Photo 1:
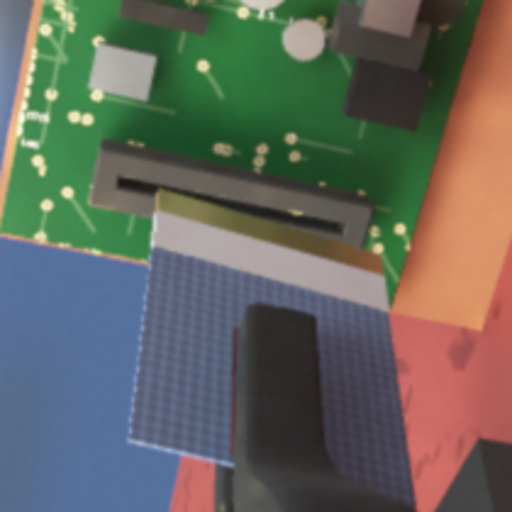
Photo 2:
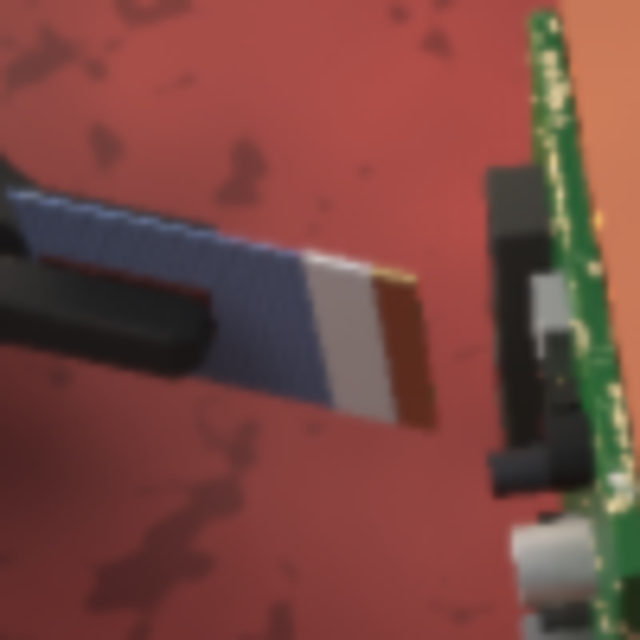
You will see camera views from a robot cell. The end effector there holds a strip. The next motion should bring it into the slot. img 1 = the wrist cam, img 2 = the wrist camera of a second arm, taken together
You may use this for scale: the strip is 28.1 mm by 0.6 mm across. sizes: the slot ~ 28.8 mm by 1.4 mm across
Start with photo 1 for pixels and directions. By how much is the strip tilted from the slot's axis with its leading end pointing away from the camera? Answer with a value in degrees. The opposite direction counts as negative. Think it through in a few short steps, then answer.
Leading end at (272, 224)
10 mm back along its center line: (273, 281)
If it were straight, that would be at (282, 252)
The difference has a component of 26.7 px away from the camera
At about 8.49 px/mm, that's 26.7 / 8.49 = 3.1 mm
Its rear end leans asin(3.1 / 10) = 18° that way, so its leading end points toward the camera
So: -18

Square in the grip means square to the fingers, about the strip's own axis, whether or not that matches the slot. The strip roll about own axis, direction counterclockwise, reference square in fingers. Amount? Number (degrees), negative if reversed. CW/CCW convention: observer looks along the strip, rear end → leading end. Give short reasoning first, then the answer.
Across its leading end, its midline runs from (163, 192) to (375, 254)
Square in the fingers, that would run from (160, 200) to (379, 246)
So it's rolled about 6° clockwise
So: -6

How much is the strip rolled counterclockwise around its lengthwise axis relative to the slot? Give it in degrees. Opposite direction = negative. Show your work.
Across its leading end, its midline runs from (163, 192) to (375, 254)
Matched to the slot, that would run from (160, 200) to (379, 246)
So it's rolled about 6° clockwise
So: -6

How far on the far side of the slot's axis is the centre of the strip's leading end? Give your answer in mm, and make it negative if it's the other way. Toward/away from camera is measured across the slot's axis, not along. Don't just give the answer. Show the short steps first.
Photo 1: leading end at (272, 224), slot at (234, 206)
Photo 2: leading end at (428, 358), slot at (494, 321)
Let g be the gap along the axis, d the offset away from photo 1's camera, and s the offset to the right in photo 1
s ≈ 3.6 mm
In photo 1 it looks 3.3 mm out along the axis: 0.3 g + 0.95 d - 0.04 s = 3.3
In photo 2 it looks 6.3 mm out along the axis: 1.0 g + 0.04 d + 0.02 s = 6.3
Solving: g = 6.2 mm, d = 1.7 mm
So: 1.7

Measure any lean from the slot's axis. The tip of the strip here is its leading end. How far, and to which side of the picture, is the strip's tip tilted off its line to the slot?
12° to the right

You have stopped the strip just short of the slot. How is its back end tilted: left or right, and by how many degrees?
Left, 12°
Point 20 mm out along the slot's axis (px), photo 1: (249, 261)
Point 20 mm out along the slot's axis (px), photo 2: (269, 345)
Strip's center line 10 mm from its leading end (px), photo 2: (320, 335)
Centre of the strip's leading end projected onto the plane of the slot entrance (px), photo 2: (496, 351)
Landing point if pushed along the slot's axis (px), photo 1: (266, 209)

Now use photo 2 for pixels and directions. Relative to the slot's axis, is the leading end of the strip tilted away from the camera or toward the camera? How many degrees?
Toward, 13°

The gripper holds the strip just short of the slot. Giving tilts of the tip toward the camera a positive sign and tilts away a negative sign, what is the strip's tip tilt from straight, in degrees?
+13°
